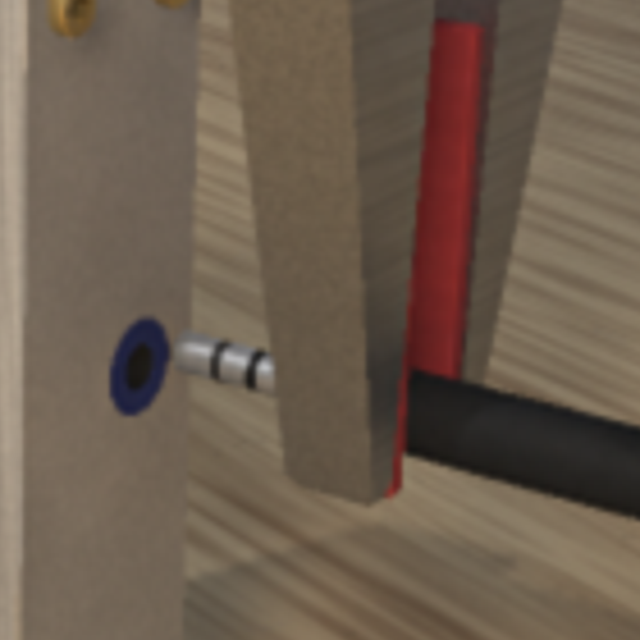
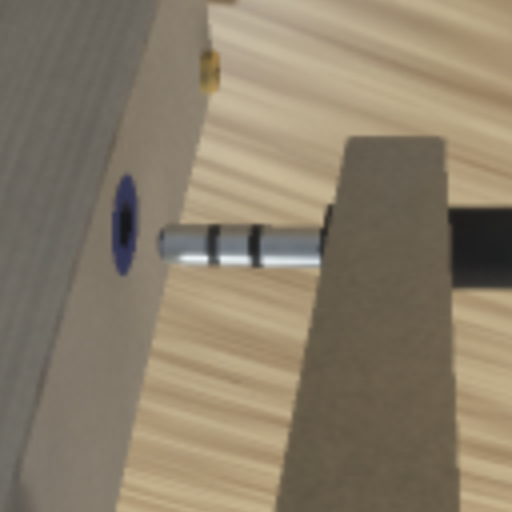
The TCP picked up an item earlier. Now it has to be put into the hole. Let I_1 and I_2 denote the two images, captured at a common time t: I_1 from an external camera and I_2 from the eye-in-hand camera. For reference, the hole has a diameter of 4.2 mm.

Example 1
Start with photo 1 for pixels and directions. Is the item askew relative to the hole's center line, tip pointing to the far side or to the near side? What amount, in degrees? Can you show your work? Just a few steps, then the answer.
If it were straight, the item would be seen about 58° from end-on
It's seen about 60° from end-on
Its back end leans 60 - 58 = 2° to the far side, so its tip points to the near side
=> Near side, 2 degrees
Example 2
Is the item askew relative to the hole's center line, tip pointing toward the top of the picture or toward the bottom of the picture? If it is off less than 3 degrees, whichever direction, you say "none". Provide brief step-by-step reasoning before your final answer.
Tip at (178, 349)
30 mm back along its center line: (499, 435)
If it were straight, that would be at (495, 431)
The difference has a component of 2.7 px toward the bottom of the picture
At about 12.69 px/mm, that's 2.7 / 12.69 = 0.2 mm
Its back end leans asin(0.2 / 30) = 0° that way
=> none
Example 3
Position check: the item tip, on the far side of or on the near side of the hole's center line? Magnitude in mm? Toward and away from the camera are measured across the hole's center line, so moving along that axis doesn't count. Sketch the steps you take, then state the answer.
Photo 1: tip at (178, 349), hole at (139, 366)
Photo 2: tip at (161, 243), hole at (125, 225)
Let g be the gap along the axis, d the offset away from photo 1's camera, and s the offset downward in photo 1
s ≈ -2.3 mm
In photo 1 it looks 2.9 mm out along the axis: 0.84 g + 0.54 d = 2.9
In photo 2 it looks 1.4 mm across the axis (down is positive): -0.91 d - 0.41 s = 1.4
Solving: g = 3.8 mm, d = -0.5 mm
=> Near side, 0.5 mm
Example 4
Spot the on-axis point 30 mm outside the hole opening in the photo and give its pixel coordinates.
(448, 449)
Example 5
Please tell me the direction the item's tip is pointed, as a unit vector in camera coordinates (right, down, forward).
[-0.76, -0.19, 0.62]
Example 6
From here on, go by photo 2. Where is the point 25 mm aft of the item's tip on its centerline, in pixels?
(461, 248)
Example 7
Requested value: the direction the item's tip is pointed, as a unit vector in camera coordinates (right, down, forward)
[-1.00, 0.00, -0.01]
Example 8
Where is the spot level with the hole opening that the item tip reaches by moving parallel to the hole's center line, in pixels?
(118, 240)
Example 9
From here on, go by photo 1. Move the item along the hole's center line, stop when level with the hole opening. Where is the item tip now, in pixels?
(143, 340)
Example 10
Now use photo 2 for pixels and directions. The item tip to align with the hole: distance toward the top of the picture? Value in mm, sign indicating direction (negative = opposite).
1.4
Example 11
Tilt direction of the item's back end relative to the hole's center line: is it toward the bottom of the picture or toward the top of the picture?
Up
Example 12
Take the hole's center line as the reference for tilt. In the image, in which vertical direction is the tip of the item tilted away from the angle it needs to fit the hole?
Down
